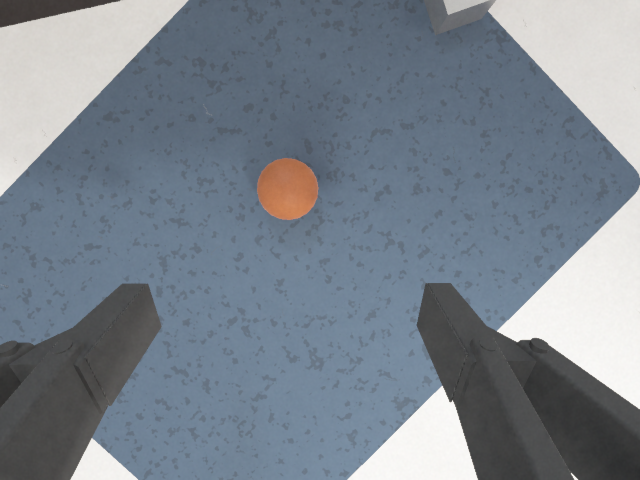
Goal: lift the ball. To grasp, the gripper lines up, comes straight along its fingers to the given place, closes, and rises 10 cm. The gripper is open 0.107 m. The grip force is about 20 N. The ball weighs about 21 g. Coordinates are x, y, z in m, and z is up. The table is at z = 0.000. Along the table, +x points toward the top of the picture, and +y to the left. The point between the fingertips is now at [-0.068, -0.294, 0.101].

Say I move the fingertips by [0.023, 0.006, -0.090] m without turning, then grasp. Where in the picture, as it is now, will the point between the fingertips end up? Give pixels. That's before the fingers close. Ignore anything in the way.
[290, 239]

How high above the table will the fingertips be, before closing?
0.011 m

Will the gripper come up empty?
Yes.

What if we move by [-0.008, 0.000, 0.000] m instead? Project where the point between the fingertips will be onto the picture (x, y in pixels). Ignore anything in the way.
[289, 325]

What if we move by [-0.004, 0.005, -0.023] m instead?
[282, 300]
